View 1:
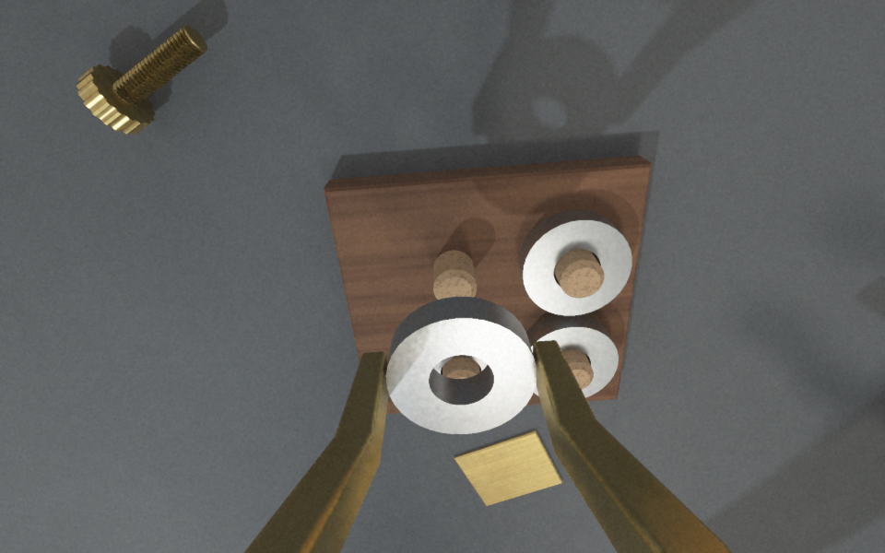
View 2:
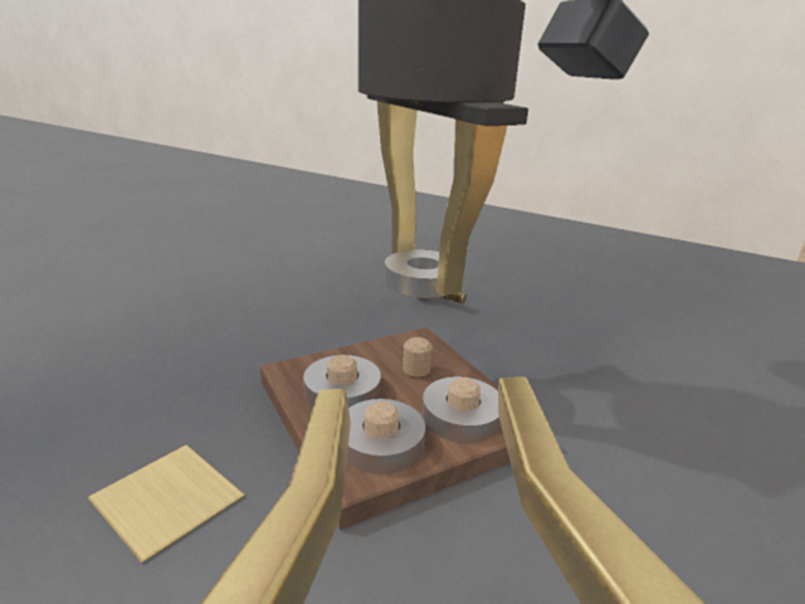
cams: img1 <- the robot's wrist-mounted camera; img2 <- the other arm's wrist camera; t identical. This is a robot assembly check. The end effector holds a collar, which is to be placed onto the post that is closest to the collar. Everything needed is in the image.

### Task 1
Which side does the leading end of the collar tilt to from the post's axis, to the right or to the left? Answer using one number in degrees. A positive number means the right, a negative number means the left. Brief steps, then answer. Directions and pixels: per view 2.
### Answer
Leading end at (422, 282)
10 mm back along its center line: (423, 262)
If it were straight, that would be at (423, 262)
The difference has a component of 0.0 px to the left
At about 2.14 px/mm, that's 0.0 / 2.14 = 0.0 mm
Its tail end leans asin(0.0 / 10) = 0° that way
Answer: 0
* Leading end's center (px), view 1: (459, 355)
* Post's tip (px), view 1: (455, 291)
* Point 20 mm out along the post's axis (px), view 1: (457, 327)
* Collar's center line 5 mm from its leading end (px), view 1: (460, 368)
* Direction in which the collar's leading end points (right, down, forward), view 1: [-0.01, -0.48, 0.88]
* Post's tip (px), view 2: (418, 342)
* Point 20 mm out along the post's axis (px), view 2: (420, 306)
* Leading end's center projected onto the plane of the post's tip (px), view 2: (418, 342)
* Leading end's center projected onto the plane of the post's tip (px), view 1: (455, 290)
